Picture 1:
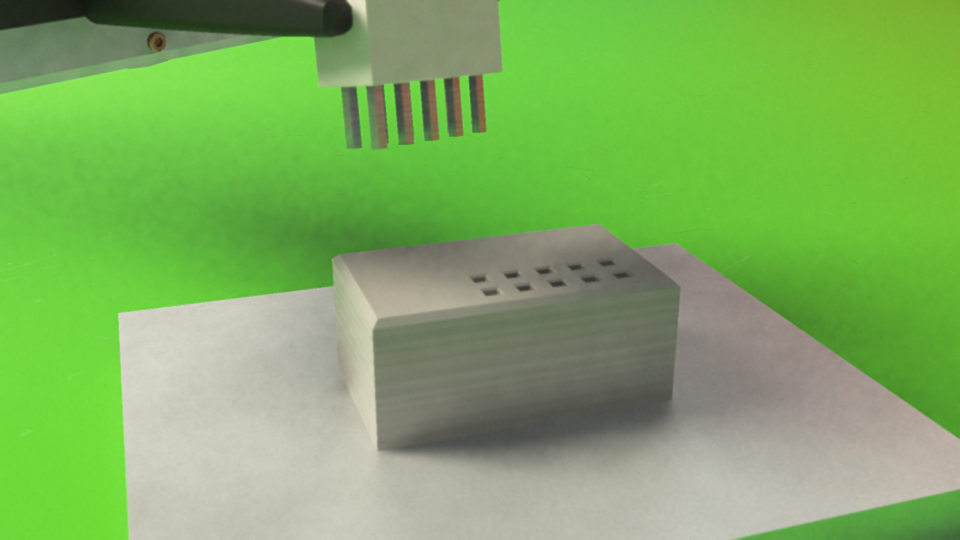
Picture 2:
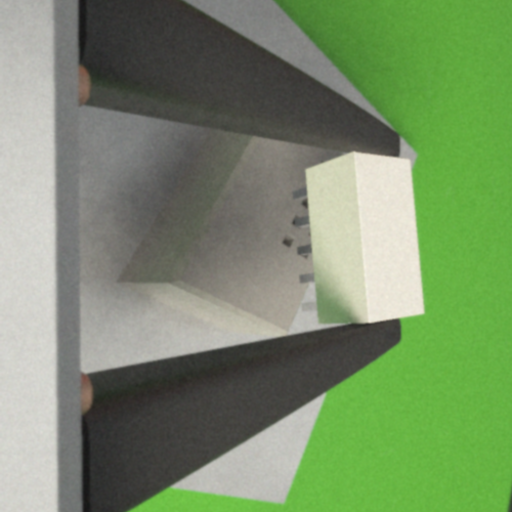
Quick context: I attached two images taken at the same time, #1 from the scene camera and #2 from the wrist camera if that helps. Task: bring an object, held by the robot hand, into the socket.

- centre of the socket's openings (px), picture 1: x=551, y=276
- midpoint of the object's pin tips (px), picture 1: x=419, y=140
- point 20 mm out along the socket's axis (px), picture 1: x=554, y=193
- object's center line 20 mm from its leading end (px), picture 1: x=411, y=49
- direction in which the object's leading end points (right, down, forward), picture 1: [0.07, 0.98, 0.21]
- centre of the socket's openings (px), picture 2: x=315, y=208
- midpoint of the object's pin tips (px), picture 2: x=314, y=250
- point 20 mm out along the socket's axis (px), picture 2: x=355, y=204
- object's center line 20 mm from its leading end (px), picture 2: x=353, y=242
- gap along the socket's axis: 31 mm
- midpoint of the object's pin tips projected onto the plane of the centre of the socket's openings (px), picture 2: x=248, y=252
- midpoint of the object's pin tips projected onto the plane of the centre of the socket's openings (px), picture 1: x=422, y=266

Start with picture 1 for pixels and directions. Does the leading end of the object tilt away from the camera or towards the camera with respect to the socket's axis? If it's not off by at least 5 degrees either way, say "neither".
towards

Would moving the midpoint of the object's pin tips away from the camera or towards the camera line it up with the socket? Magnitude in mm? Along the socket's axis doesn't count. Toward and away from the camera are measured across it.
6 mm towards

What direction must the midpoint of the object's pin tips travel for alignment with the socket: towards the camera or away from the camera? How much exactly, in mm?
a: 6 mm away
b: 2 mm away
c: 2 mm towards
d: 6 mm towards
d

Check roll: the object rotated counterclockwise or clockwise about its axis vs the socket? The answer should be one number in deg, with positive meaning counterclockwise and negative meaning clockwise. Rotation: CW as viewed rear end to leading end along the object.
30

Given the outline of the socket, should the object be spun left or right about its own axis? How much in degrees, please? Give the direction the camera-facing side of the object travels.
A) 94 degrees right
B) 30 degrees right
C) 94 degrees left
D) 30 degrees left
D

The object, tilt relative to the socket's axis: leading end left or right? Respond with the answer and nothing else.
right

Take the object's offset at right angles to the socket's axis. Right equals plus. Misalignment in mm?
-30 mm
